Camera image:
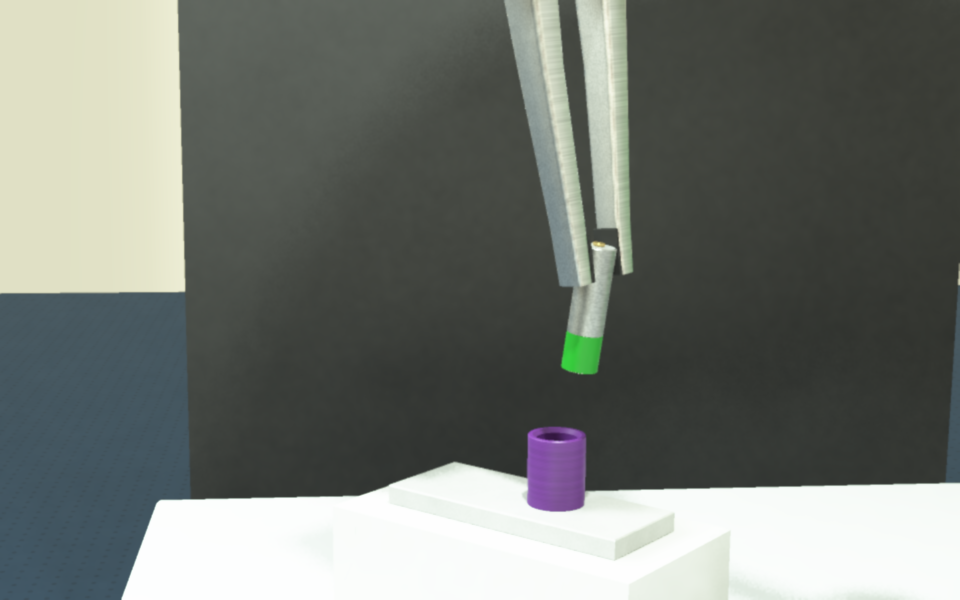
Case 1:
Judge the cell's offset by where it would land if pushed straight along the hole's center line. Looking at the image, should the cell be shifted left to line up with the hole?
Yes
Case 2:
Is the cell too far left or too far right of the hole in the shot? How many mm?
Right, 8 mm
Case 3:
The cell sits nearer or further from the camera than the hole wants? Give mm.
Nearer, 9 mm.
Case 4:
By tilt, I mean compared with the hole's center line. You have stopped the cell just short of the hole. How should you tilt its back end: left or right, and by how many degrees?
Left, 8°
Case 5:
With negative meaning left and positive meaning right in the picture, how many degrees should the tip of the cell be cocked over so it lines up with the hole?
8°
